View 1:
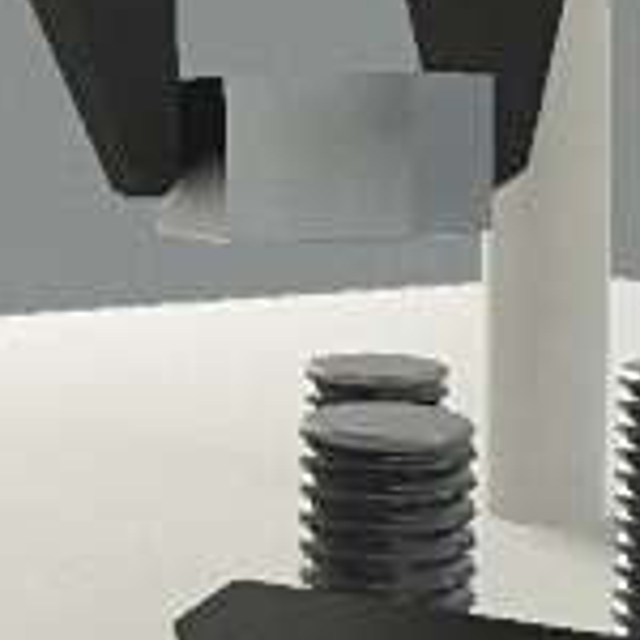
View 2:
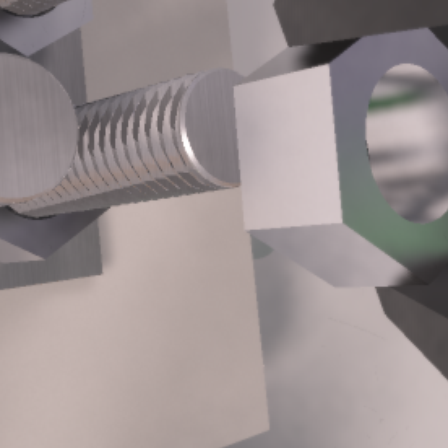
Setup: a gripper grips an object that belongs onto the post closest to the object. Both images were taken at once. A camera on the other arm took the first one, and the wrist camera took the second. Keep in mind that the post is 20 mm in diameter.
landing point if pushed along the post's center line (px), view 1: (321, 413)
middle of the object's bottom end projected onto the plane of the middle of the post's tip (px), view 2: (227, 172)
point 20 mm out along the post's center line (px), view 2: (322, 107)
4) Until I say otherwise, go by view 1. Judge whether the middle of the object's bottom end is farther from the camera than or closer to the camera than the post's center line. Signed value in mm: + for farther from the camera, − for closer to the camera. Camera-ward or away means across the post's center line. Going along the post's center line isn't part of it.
2
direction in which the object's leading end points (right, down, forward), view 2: [-0.78, 0.11, 0.62]
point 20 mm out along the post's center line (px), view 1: (389, 238)
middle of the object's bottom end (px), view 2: (322, 157)
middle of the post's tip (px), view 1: (387, 418)
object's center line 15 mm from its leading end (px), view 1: (321, 95)
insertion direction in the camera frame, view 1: [0.00, 1.00, 0.06]
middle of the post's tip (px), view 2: (231, 126)
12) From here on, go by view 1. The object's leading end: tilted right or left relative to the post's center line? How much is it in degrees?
right, 0.7°
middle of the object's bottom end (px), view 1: (322, 230)
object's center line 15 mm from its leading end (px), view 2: (405, 145)
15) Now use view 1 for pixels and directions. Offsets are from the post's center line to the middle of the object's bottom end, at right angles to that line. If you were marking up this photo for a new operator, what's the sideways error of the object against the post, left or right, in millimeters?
Left, 7 mm
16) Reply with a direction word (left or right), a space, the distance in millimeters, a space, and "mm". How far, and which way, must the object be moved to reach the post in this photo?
right 7 mm
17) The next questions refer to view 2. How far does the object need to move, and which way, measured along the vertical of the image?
7 mm toward the top
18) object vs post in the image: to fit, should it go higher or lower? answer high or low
high
